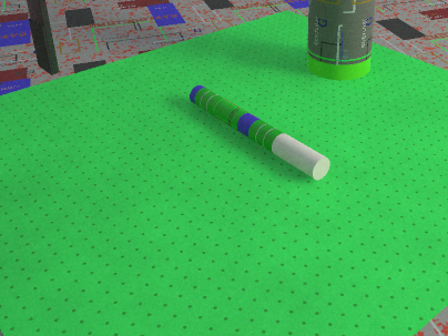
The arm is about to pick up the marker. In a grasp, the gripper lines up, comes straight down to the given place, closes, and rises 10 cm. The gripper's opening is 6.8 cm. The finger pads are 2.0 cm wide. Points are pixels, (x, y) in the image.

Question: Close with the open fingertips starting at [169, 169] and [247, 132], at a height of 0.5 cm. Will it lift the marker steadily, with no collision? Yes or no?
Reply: No
